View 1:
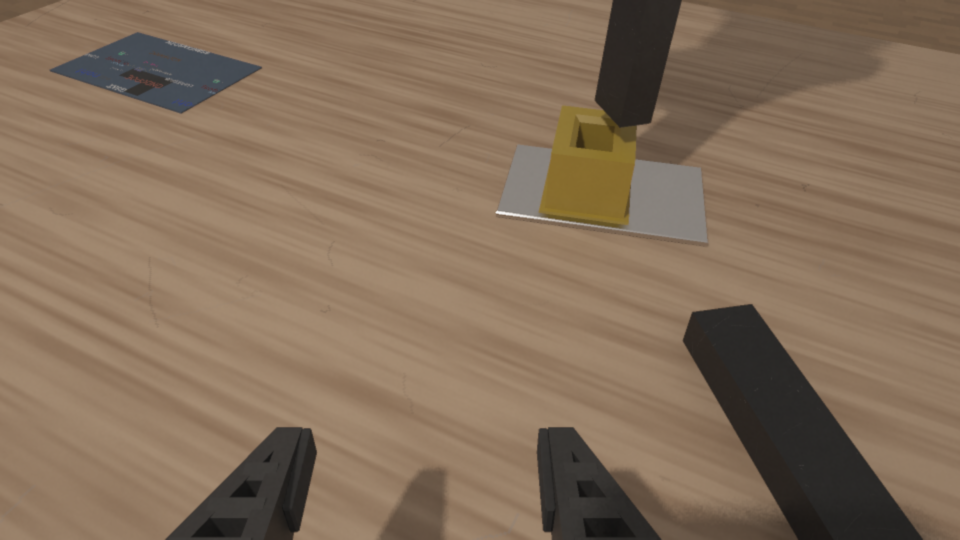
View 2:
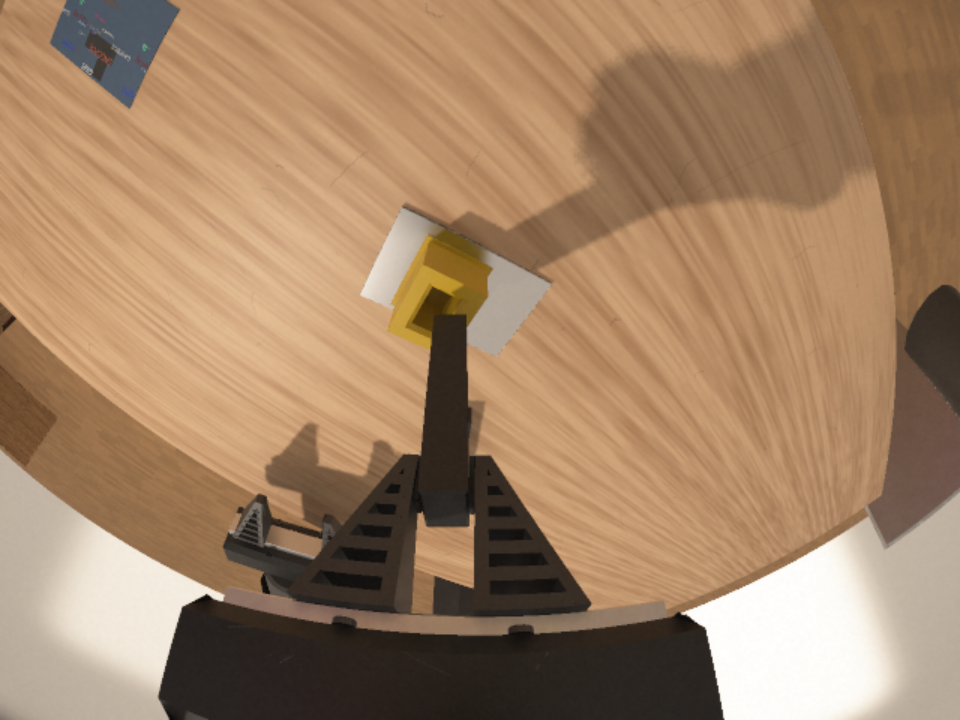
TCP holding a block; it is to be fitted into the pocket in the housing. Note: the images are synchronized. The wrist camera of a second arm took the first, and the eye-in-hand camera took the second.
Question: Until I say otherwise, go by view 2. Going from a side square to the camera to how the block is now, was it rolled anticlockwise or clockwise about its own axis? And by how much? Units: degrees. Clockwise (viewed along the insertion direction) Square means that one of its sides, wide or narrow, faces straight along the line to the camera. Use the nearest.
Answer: anticlockwise, 4°
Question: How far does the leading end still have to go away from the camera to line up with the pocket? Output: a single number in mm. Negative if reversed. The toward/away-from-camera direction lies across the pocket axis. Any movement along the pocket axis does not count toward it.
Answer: -2.6
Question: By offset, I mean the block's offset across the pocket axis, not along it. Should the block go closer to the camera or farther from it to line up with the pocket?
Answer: Closer
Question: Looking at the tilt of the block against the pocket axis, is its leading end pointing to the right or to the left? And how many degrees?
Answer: left, 1°
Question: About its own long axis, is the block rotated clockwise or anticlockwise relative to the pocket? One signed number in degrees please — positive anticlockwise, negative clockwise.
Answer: +30
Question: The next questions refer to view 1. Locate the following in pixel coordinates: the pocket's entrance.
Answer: (596, 132)
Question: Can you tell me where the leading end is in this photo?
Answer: (621, 113)
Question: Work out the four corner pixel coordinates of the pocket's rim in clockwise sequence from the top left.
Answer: (580, 117), (615, 121), (613, 149), (575, 144)
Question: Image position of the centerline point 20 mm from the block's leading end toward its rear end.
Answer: (633, 59)
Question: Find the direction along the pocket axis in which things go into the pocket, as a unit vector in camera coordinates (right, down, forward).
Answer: [-0.03, 0.75, 0.66]
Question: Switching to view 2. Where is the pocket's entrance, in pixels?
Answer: (435, 314)
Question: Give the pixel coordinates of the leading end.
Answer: (451, 333)
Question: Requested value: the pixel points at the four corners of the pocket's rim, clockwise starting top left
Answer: (432, 288), (461, 302), (438, 338), (410, 325)
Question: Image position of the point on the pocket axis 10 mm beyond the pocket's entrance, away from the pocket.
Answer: (433, 328)
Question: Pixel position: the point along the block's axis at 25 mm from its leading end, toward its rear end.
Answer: (449, 375)
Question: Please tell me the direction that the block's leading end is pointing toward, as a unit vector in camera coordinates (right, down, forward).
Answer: [-0.03, -0.64, 0.77]
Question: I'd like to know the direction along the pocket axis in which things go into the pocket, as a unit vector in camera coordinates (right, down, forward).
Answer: [-0.01, -0.63, 0.78]
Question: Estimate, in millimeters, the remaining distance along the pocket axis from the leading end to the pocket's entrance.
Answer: 8.6 mm
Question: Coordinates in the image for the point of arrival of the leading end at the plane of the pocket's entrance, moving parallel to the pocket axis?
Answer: (452, 321)
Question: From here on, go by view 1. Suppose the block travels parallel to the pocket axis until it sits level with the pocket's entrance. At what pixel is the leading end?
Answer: (617, 135)
